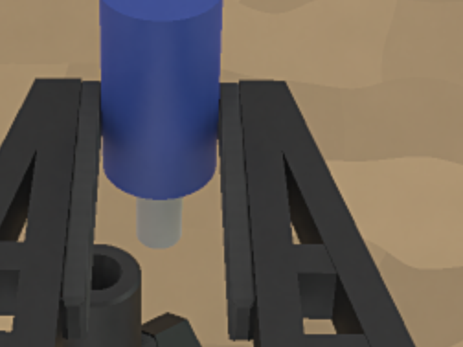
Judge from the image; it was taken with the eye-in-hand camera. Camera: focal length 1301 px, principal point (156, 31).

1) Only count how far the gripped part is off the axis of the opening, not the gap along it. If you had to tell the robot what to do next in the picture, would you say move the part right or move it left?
I'd say move it left.

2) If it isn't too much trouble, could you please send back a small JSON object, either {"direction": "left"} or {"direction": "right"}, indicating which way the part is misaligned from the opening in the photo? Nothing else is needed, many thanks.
{"direction": "right"}
